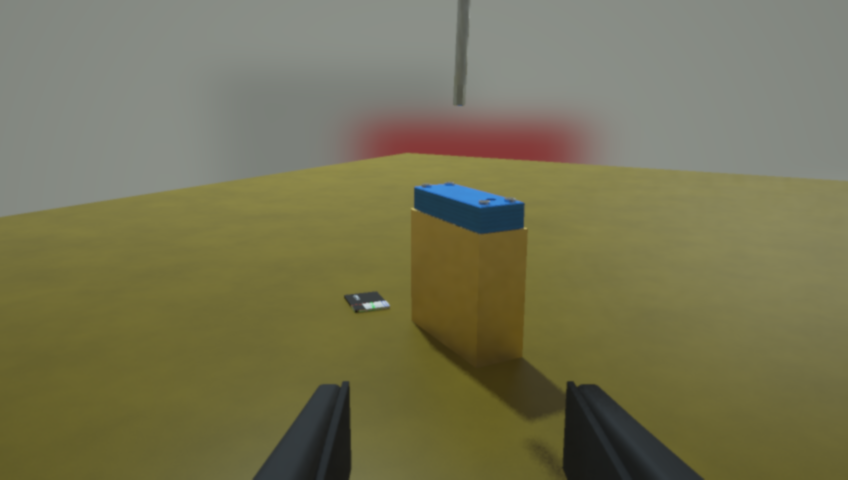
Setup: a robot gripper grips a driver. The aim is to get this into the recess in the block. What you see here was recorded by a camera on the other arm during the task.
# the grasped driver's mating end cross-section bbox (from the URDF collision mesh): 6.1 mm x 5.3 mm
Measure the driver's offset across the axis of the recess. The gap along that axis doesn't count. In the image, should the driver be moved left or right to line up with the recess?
Right
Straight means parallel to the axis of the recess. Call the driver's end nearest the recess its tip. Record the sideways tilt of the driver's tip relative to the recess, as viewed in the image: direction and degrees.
Left, 2°
